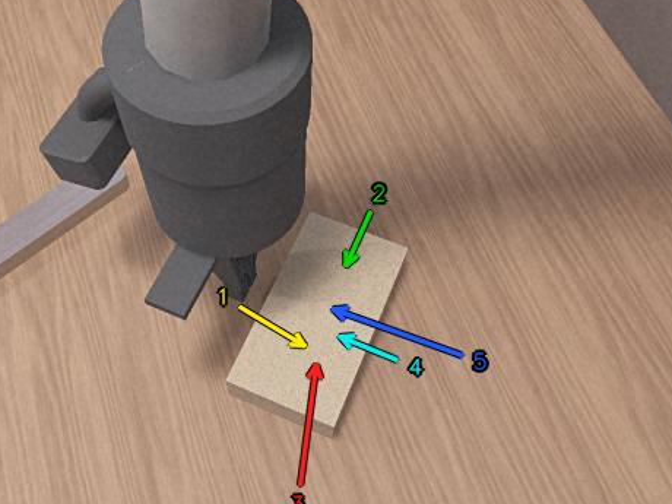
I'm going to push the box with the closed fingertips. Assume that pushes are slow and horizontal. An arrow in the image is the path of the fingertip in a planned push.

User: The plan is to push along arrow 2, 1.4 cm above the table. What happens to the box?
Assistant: It slides along with almost no turn.
